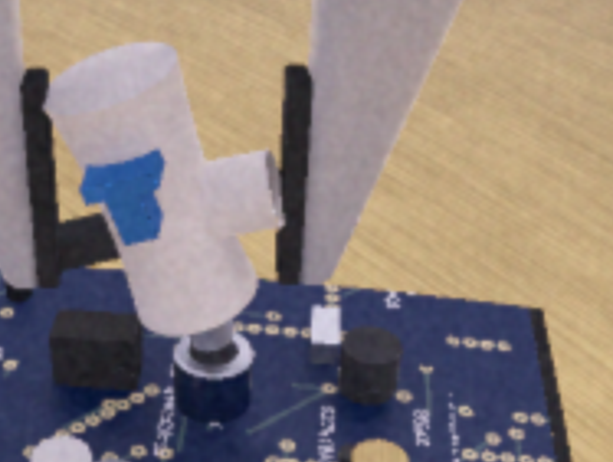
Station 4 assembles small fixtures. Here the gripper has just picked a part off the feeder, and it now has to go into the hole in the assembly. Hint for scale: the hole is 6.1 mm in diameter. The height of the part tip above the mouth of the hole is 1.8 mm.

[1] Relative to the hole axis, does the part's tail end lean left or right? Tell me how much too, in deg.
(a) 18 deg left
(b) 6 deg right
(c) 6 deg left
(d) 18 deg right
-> a
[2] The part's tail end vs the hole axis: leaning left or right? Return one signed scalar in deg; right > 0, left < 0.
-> -18
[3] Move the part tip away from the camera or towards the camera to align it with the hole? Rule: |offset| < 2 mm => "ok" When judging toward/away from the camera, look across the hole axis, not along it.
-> ok
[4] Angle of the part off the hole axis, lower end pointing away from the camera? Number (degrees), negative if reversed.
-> 2
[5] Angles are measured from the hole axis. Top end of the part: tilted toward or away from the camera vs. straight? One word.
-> toward
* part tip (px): (213, 336)
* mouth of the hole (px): (213, 349)
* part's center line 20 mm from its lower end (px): (159, 201)
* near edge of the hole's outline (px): (213, 365)
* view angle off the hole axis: 51 deg
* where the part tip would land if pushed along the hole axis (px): (213, 348)
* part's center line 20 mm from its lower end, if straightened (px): (216, 192)
